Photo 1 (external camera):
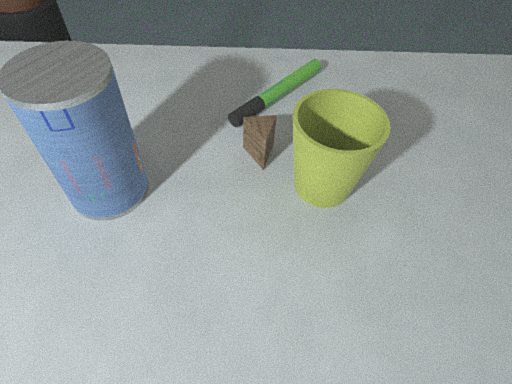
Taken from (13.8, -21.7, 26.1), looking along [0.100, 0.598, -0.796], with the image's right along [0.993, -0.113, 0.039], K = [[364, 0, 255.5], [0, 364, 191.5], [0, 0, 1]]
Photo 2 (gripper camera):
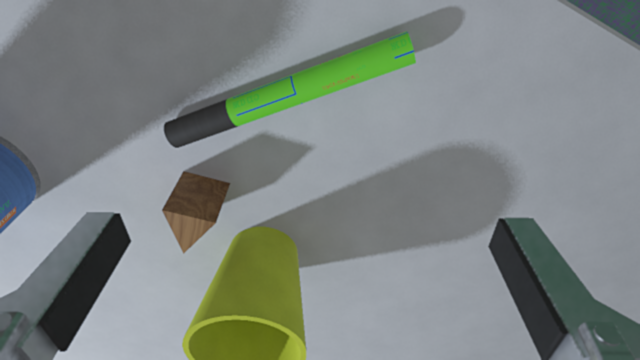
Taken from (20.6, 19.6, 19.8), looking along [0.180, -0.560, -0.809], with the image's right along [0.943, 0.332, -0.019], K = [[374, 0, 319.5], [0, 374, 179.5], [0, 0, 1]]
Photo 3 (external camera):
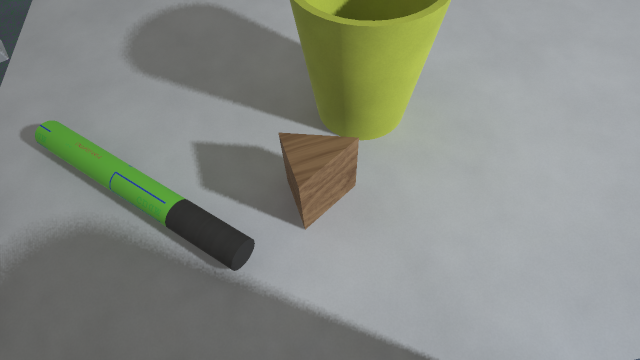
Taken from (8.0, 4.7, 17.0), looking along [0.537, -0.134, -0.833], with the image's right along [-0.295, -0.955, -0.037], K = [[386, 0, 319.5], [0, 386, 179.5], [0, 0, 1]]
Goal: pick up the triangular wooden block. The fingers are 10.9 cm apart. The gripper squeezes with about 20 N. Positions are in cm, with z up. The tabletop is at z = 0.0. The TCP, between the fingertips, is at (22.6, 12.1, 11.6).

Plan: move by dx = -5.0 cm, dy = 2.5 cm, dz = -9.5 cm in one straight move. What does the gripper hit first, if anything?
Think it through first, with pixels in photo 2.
Path of the gripper's tip: (308, 229) to (227, 12)
Height above the table: 11.6 cm to 2.1 cm
Nothing is in the way.
Answer: Nothing

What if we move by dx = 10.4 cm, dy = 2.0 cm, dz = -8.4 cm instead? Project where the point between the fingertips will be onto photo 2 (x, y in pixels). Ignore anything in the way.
(524, 138)

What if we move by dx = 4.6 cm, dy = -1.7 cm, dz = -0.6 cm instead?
(414, 282)

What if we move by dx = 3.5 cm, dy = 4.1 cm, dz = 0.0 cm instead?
(489, 152)
